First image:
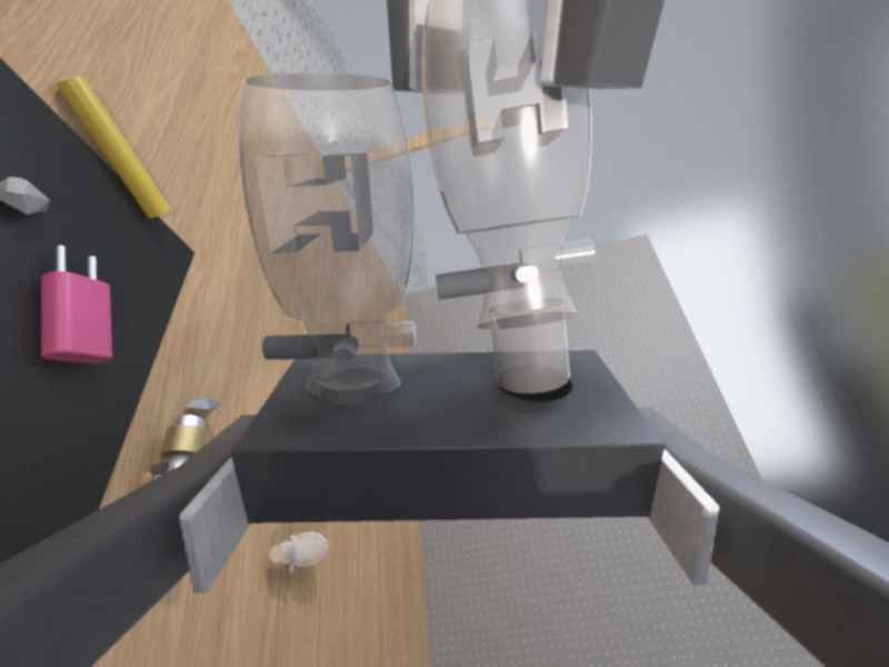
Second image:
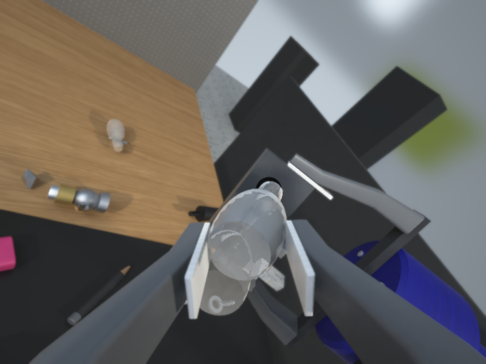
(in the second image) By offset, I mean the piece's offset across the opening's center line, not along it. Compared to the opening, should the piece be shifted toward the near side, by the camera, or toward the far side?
Toward the near side, 1.7 mm.
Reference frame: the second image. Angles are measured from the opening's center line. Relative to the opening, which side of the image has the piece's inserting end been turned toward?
Right
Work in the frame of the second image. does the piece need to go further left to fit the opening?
yes
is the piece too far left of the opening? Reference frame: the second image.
no
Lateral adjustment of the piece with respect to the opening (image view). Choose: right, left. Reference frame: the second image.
Left
